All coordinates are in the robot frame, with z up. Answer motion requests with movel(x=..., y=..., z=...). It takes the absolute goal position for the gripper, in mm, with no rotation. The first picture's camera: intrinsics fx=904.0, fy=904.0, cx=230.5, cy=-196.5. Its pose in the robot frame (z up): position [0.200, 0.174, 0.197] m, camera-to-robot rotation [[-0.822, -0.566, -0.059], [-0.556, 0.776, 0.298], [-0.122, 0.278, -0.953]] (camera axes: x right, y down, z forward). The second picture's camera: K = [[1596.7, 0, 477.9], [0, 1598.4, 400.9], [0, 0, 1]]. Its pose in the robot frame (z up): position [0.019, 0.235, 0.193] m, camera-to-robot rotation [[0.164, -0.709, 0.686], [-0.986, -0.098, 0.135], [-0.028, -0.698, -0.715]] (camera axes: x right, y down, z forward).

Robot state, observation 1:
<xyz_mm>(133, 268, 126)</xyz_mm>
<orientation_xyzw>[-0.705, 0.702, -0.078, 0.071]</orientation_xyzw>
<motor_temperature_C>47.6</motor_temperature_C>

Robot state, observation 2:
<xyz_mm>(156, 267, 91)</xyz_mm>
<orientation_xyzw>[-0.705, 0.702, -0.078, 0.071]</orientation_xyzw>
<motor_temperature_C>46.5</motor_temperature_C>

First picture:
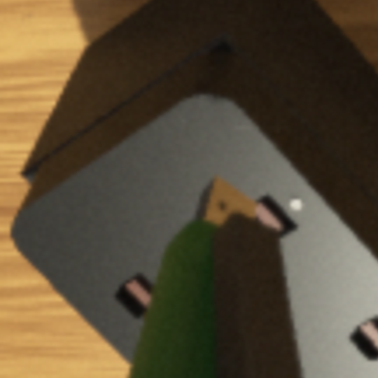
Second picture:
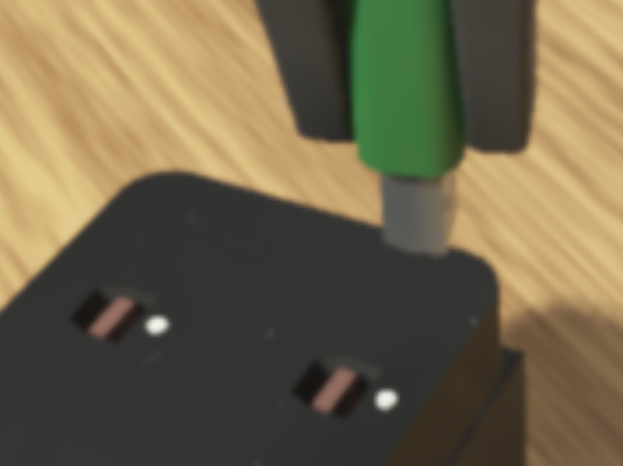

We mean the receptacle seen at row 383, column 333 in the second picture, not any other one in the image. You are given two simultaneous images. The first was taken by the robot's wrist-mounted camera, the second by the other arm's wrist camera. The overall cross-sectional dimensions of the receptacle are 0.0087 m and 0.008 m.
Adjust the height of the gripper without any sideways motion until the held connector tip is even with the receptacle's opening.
movel(x=156, y=267, z=78)
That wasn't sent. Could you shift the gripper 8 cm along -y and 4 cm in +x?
movel(x=196, y=187, z=91)
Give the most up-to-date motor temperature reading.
46.5 C
